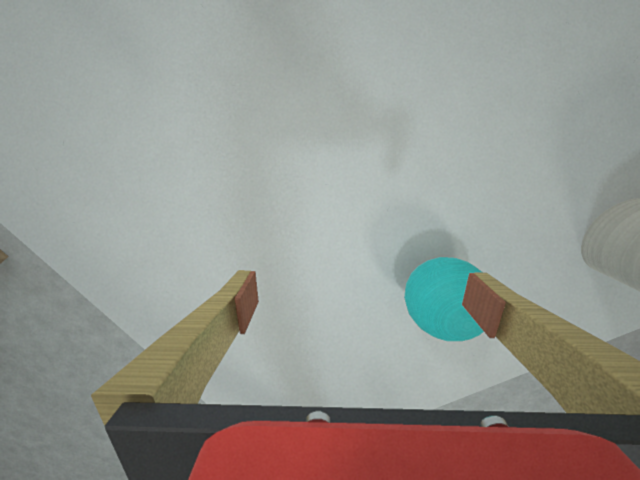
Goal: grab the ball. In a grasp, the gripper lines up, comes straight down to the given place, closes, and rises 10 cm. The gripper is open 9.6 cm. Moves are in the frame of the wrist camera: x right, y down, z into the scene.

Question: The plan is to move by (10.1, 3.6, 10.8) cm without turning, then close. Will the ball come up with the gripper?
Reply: Yes
